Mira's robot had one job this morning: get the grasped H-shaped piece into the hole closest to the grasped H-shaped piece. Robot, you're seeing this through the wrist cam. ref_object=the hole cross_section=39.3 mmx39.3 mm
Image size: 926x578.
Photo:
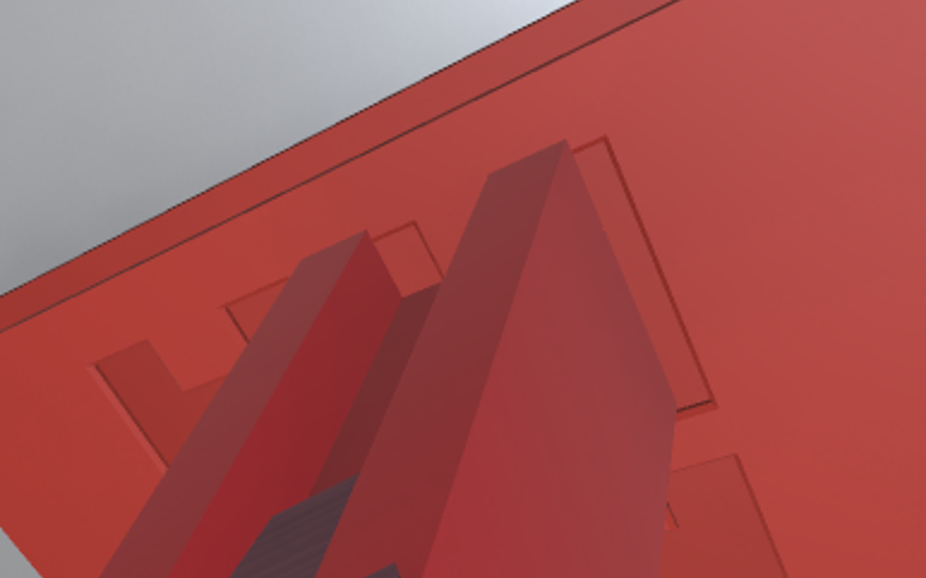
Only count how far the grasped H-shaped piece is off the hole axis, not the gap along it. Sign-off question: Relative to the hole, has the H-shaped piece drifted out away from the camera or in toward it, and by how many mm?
In toward the camera, 3.8 mm
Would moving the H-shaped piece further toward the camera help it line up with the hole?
No
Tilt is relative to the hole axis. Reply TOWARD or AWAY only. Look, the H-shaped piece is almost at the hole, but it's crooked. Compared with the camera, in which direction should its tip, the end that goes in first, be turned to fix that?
TOWARD
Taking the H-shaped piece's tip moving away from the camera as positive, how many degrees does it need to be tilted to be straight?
-2°
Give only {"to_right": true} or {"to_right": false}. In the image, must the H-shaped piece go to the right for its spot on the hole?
{"to_right": true}
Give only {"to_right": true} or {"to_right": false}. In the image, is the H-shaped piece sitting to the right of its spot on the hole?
{"to_right": false}
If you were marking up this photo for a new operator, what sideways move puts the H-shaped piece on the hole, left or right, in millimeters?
Right, 4.5 mm
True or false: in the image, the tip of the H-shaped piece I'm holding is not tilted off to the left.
False
